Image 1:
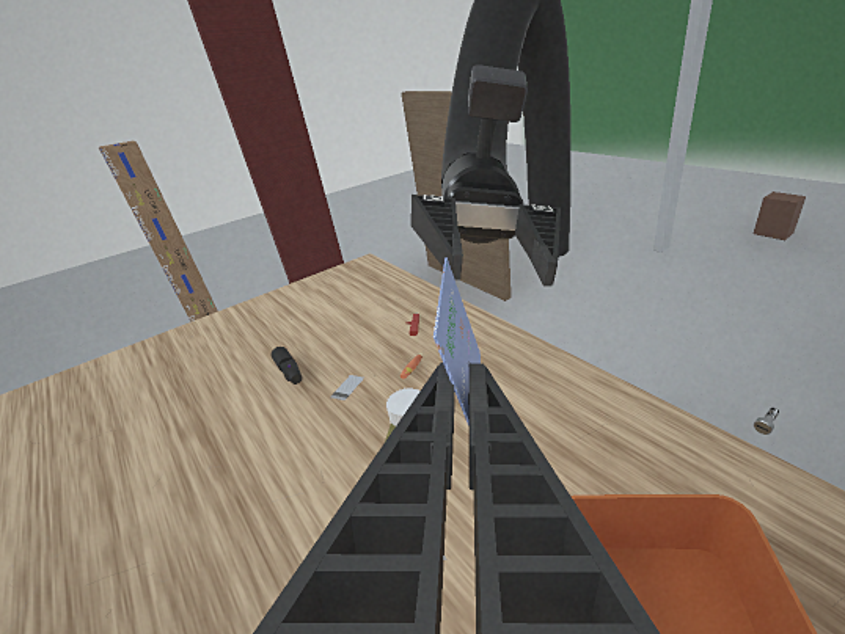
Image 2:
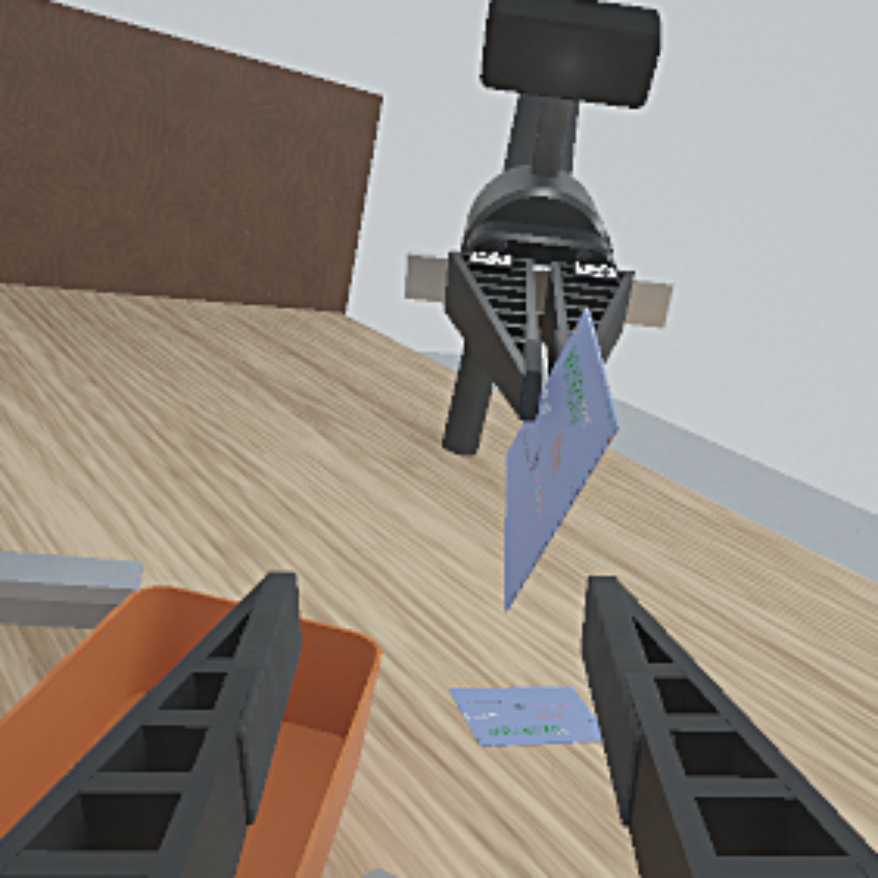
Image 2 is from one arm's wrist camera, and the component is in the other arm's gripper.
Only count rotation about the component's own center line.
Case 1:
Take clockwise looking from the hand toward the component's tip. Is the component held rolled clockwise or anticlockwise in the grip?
anticlockwise
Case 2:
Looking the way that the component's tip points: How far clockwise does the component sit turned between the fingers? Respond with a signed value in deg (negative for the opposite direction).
-19
